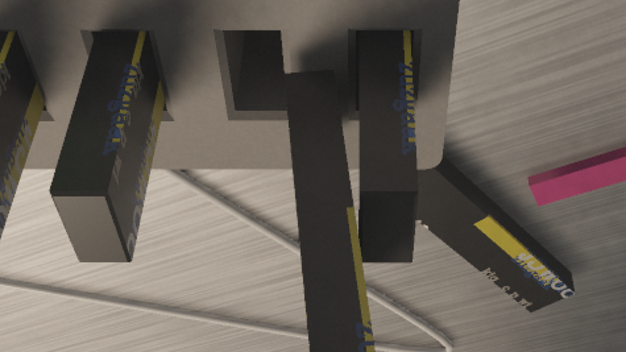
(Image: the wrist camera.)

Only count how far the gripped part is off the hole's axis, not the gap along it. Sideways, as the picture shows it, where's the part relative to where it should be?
Too far right
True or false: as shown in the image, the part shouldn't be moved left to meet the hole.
False
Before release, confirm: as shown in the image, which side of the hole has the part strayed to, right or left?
Right
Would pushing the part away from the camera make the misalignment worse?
Yes
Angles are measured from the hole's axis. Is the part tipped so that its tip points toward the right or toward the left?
Its tip points toward the left.
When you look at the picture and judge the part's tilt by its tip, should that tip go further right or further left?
The tip should go further right.
